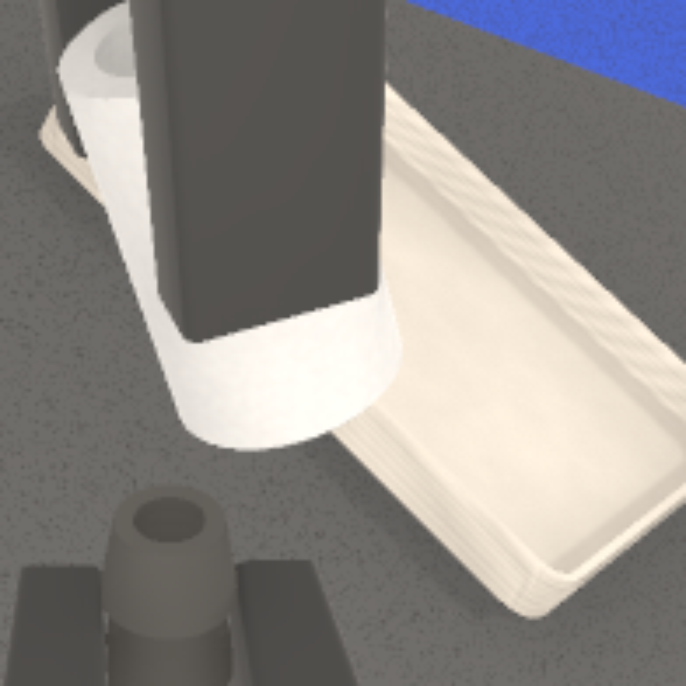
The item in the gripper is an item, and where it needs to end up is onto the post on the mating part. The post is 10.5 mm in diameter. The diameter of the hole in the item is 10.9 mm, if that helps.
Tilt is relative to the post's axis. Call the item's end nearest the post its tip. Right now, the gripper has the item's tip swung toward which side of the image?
Right

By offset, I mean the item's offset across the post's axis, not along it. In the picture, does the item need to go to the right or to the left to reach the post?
It needs to go to the left.
